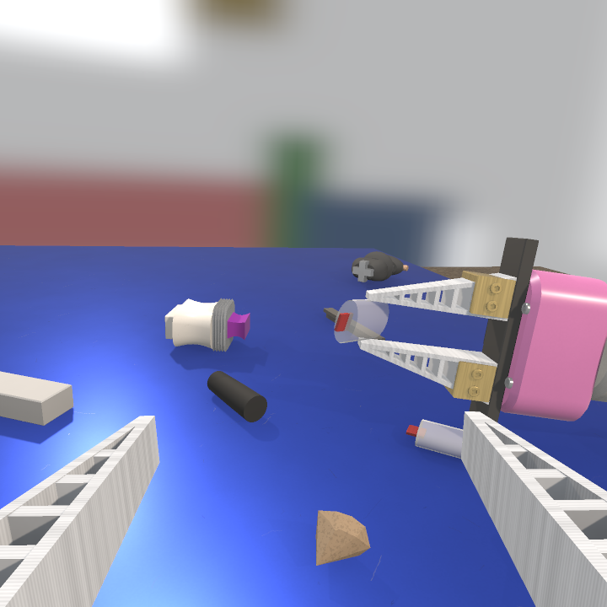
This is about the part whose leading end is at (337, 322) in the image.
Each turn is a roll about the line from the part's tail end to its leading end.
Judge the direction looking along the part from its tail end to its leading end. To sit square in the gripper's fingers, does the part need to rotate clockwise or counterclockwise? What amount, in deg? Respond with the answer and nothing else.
Clockwise, 10.1 degrees
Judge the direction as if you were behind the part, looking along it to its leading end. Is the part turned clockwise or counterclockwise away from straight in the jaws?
Counterclockwise
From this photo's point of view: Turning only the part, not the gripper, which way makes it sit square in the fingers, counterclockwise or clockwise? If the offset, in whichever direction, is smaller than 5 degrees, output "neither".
Counterclockwise
